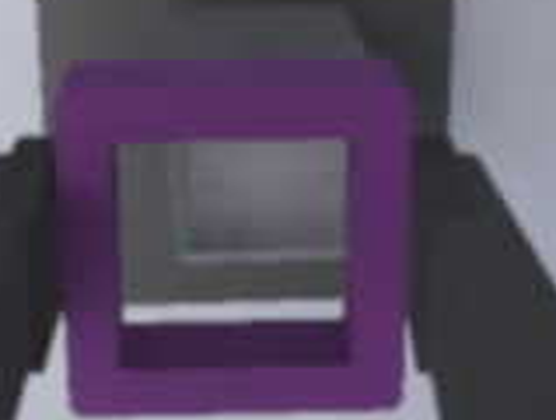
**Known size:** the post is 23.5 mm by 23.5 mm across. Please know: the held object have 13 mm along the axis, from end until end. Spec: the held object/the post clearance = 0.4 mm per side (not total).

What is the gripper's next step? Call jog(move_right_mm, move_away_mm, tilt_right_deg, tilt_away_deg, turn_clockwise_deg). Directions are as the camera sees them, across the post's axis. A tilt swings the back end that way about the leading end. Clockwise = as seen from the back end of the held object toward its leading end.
jog(5.5, 0.4, 2, 1, 0)
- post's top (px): [274, 171]
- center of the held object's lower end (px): [232, 215]
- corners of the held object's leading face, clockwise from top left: [62, 60], [397, 55], [389, 360], [77, 366]
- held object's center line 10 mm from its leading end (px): [234, 248]
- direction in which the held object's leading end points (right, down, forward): [-0.04, -0.34, 0.94]
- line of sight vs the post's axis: 19°
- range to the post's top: 18.1 cm
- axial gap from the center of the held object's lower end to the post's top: 12.7 mm
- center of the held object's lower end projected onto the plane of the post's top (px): [226, 177]
